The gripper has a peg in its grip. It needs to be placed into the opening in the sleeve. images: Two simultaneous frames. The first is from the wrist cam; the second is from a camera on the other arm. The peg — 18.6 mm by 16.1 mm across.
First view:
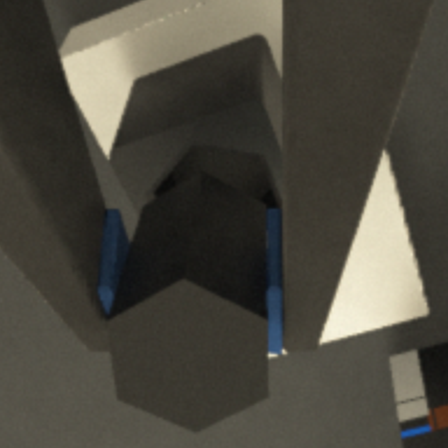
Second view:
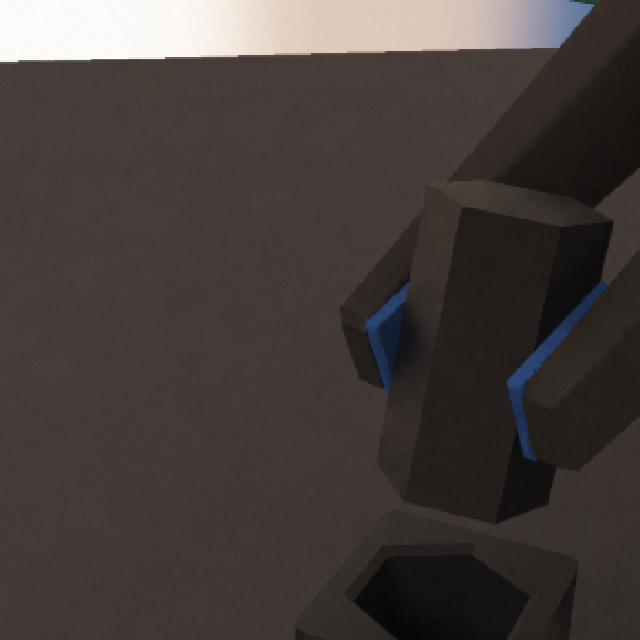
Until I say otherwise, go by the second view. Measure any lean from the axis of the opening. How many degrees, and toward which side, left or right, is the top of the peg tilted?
6.4 degrees, right
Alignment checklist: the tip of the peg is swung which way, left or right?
left
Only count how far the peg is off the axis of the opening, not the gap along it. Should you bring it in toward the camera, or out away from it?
In toward the camera
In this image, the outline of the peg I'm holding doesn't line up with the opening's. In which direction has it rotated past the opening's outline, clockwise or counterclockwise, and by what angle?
Clockwise, 19.4°.
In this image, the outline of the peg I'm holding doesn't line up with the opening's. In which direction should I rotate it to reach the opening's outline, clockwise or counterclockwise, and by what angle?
Counterclockwise, 19.4°.
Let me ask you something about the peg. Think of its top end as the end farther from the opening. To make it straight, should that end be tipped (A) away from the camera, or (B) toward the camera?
B
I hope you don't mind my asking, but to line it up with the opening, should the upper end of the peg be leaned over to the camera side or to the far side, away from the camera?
Camera side
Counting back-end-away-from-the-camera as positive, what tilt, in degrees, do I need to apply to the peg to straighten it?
-6.3 degrees
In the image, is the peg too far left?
No
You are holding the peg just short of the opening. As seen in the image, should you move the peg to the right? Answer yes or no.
No
